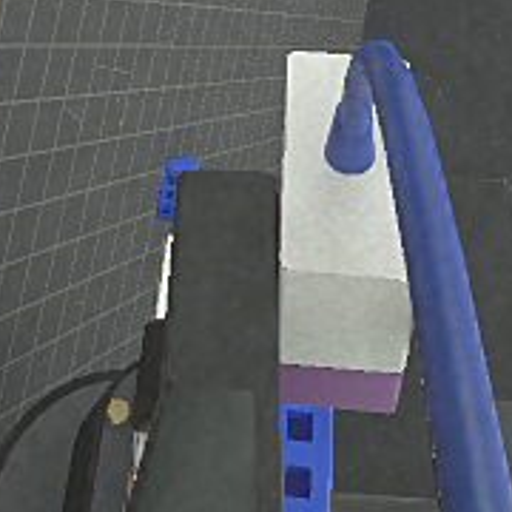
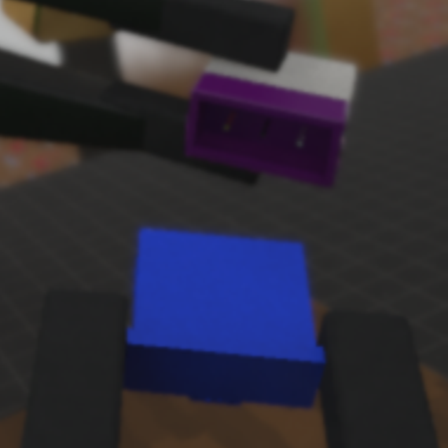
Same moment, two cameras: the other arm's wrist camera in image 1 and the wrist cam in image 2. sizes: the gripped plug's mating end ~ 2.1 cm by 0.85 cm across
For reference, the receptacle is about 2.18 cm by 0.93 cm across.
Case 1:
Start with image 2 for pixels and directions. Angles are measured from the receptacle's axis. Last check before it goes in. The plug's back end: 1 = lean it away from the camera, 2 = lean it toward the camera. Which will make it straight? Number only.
2

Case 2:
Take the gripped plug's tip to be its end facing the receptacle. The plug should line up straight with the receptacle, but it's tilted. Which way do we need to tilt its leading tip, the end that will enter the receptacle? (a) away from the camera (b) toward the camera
a

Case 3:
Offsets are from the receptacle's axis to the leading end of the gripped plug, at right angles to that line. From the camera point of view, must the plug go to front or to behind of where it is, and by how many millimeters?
To front, 2.2 mm

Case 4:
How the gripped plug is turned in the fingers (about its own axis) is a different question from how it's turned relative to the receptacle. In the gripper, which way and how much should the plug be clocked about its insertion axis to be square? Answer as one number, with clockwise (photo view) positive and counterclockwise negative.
-2°

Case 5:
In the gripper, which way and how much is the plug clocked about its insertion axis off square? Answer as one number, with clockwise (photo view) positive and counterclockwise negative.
2°

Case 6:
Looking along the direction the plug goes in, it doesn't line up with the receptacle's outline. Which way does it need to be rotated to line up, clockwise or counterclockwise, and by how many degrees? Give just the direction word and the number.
counterclockwise 2

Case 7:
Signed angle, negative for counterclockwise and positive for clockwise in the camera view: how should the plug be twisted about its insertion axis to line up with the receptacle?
-2°

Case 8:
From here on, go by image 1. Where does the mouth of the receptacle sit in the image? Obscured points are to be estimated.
[333, 292]

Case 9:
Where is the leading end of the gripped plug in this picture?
[299, 426]

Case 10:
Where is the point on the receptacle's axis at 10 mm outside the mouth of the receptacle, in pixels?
[327, 340]

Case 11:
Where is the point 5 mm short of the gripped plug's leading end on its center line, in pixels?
[289, 431]

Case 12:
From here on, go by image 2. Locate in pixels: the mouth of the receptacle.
[260, 139]

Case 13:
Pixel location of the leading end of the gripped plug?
[217, 256]

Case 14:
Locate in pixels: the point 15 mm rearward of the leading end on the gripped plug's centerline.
[220, 356]

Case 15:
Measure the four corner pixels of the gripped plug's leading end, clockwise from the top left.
[140, 226], [301, 241], [291, 285], [135, 270]

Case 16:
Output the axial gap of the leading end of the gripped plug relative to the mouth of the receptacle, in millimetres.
30.6 mm

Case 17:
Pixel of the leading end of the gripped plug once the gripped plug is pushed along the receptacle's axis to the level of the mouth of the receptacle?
[258, 151]

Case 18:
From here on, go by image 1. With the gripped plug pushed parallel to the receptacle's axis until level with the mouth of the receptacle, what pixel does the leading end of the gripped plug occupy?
[312, 290]

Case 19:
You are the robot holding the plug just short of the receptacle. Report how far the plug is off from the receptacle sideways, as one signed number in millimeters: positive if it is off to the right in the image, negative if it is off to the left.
-2.2 mm

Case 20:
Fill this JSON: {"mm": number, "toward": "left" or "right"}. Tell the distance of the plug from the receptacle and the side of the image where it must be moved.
{"mm": 2.2, "toward": "right"}

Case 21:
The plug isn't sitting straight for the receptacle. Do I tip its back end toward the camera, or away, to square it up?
Toward

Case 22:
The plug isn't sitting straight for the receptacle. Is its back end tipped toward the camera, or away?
Away
